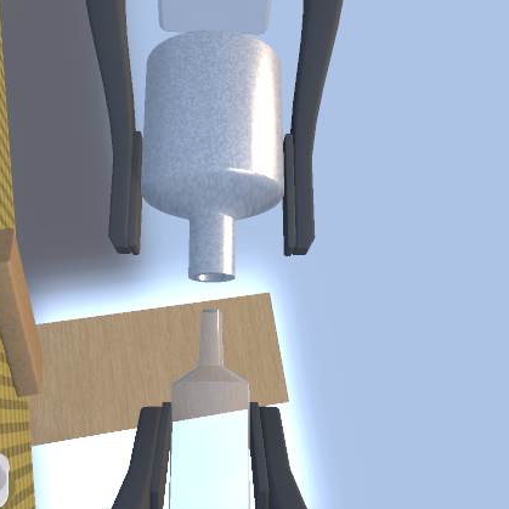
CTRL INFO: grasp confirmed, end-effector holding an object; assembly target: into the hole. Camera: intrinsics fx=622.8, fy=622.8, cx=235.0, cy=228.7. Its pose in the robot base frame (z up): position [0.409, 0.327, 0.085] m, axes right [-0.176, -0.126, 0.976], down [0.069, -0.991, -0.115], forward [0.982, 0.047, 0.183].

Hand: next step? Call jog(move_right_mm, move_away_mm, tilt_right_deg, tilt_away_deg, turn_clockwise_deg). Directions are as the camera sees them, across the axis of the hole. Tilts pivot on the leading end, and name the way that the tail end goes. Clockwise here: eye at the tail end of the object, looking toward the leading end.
jog(0.0, 0.0, 0, 0, 0)
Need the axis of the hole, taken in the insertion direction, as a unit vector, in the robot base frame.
[0.22, 0.96, 0.16]
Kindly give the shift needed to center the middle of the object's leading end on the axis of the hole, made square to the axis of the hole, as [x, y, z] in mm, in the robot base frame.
[0.0, 0.0, 0.0]
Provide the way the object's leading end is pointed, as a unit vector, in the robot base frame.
[0.22, 0.96, 0.16]
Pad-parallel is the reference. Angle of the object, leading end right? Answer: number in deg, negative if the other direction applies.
0.0
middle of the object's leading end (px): [211, 310]
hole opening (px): [211, 277]
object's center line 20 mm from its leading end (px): [210, 423]
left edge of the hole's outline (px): [197, 277]
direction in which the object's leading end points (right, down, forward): [0.00, -0.96, 0.29]
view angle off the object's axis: 80.6 degrees
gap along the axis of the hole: 6.3 mm
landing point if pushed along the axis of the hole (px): [211, 277]
